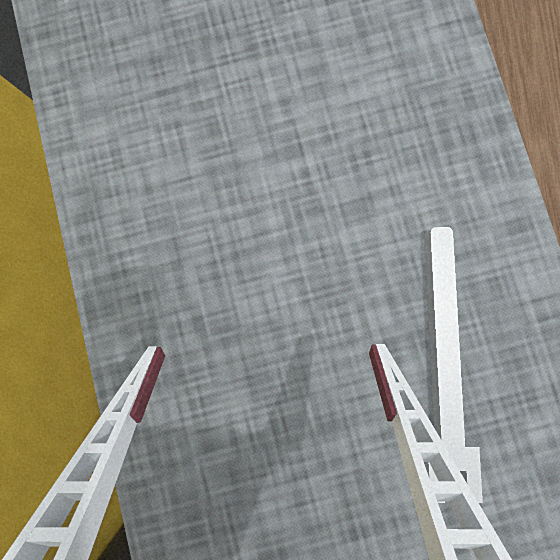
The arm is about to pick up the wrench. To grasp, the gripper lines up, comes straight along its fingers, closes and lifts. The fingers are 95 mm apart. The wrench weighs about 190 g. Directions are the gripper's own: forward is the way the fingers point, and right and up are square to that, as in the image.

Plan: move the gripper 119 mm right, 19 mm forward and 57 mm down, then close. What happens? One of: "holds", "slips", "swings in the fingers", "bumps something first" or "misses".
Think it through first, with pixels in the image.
Open fingertips: (383, 376) and (534, 374)
Their height above the table: 8 mm
Way in: clear.
The fingers overlap it by 4 mm from their tips.
Width at the pads: 14 mm
Once gripped, the pads press on it head-on.
Weight: about 190 g
Center of mass: (445, 371)
The pads can hold that.
Answer: holds
